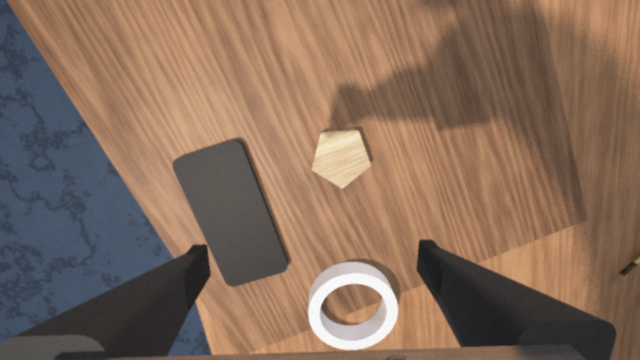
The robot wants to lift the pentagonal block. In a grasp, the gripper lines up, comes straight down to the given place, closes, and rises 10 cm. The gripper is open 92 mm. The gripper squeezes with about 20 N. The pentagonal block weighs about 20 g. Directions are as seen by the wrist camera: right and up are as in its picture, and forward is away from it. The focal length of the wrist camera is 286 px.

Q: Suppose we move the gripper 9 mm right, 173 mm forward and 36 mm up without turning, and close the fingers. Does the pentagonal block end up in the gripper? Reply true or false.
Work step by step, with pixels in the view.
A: Open fingertips: (282, 178) and (369, 177)
Their height above the table: 5 mm
Way in: clear.
The fingers overlap it by 9 mm from their tips.
They meet a corner or a slope.
That's too steep for friction to hold.
Answer: false
